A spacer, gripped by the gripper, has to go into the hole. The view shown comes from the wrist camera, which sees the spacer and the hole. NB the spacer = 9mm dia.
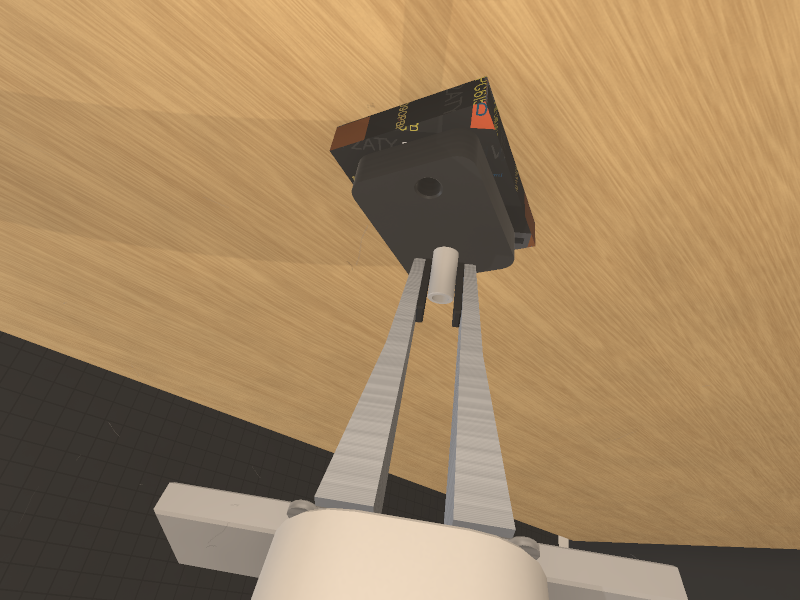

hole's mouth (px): (428, 188)
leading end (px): (446, 253)
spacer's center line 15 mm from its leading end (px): (441, 290)
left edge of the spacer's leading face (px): (433, 251)
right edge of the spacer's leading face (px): (458, 254)
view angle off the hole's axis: 44.3°
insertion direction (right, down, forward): [0.13, -0.84, 0.53]
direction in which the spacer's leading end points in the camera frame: [0.15, -0.90, 0.41]
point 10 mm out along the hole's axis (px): (425, 207)
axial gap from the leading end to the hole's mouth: 24.4 mm
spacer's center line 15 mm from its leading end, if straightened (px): (442, 287)
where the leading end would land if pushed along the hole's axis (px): (451, 203)

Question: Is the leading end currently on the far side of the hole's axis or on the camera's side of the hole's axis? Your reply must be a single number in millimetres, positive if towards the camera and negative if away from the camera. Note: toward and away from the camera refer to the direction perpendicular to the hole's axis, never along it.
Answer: -6.8

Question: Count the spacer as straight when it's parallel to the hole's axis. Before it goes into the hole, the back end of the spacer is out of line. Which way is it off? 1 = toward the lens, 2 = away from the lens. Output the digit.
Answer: 2

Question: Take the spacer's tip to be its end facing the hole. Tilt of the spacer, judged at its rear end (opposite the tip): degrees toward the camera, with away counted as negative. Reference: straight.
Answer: -7.8°

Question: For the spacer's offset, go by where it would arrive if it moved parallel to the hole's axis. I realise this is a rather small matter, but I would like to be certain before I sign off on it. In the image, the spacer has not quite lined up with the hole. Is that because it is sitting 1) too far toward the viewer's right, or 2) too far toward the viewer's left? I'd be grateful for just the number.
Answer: 1
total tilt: 7.9°
